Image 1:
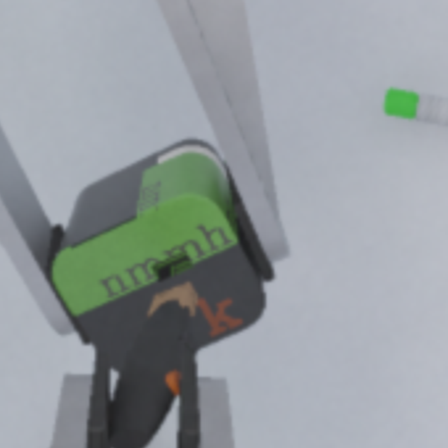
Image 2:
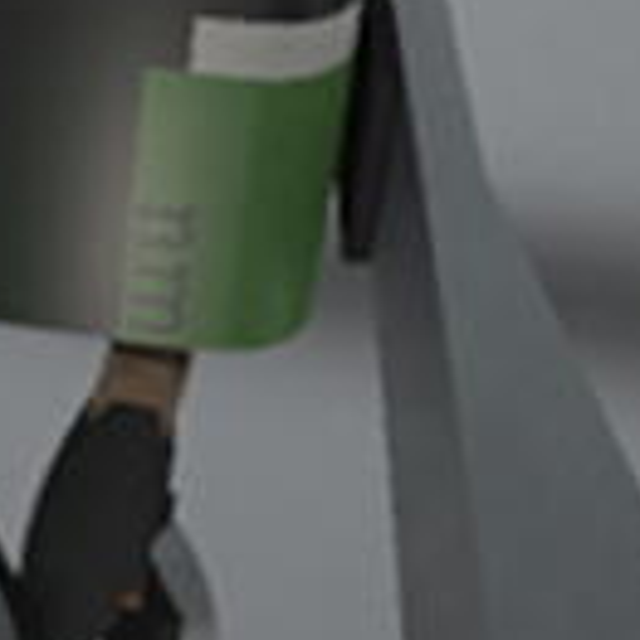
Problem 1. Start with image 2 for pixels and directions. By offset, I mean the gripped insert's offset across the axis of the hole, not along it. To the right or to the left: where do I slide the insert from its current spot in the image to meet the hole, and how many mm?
To the left, 0.9 mm

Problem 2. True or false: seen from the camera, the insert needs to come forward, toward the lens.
True

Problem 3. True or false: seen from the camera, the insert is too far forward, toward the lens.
False

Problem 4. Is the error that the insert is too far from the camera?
Yes

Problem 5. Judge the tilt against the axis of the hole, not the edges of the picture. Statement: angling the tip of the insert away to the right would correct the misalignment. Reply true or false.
false

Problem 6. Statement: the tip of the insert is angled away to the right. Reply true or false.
true
